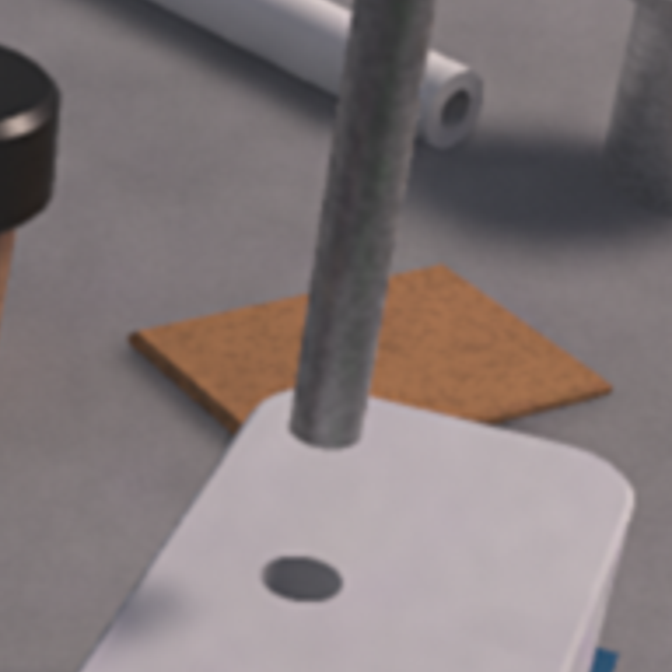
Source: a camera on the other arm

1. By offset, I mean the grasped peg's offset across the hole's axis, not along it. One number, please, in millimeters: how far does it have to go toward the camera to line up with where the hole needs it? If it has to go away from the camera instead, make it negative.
+0.8 mm
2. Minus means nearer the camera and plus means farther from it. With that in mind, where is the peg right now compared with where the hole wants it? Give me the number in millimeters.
+0.8 mm
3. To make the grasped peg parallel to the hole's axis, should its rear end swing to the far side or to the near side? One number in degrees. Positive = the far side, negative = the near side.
0
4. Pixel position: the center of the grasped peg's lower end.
(325, 430)
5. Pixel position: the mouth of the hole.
(301, 579)
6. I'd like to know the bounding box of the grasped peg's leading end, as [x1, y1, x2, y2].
[288, 411, 361, 449]
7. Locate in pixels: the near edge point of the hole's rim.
(297, 601)
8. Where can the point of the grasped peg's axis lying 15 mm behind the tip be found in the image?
(360, 212)
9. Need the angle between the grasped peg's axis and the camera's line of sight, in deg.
60
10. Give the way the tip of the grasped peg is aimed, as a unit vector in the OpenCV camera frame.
[-0.05, 0.77, 0.64]
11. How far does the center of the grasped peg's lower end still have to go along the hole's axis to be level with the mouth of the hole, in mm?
10.9 mm
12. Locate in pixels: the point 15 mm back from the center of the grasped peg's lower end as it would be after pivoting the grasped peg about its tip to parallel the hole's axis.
(360, 212)
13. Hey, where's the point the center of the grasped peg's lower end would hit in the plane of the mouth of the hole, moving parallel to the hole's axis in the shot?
(302, 572)
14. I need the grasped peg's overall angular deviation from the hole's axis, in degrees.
0
